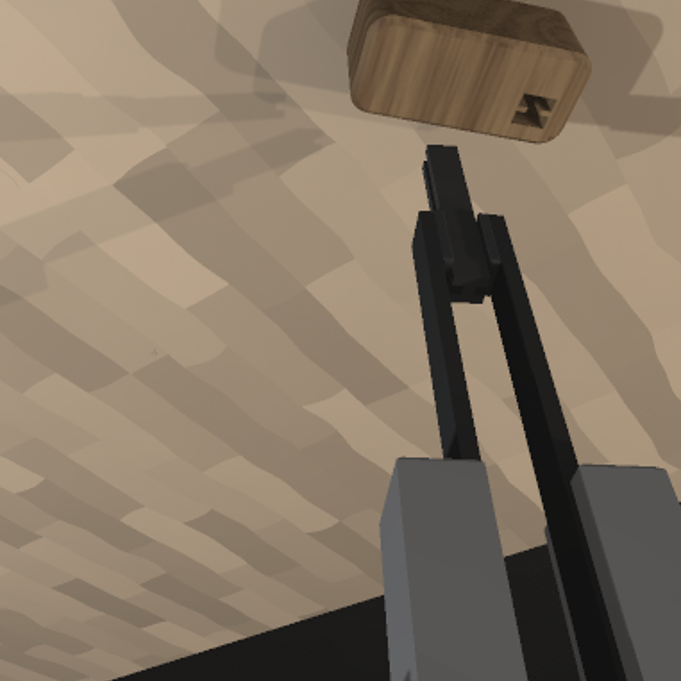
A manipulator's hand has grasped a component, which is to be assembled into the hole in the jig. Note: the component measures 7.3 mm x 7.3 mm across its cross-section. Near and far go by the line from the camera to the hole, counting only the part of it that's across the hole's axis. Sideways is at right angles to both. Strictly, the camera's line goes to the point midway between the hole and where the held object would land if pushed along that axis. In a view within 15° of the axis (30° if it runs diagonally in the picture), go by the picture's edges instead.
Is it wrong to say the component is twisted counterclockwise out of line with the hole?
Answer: No

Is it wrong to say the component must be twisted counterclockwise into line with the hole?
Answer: Yes

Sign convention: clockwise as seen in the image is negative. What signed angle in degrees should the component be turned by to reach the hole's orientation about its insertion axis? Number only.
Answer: -8

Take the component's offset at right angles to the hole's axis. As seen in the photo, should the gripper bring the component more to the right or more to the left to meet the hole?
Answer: It should bring it more to the right.

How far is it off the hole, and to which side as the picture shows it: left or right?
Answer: 24.5 mm to the left

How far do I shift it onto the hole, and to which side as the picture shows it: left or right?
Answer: 24.5 mm to the right
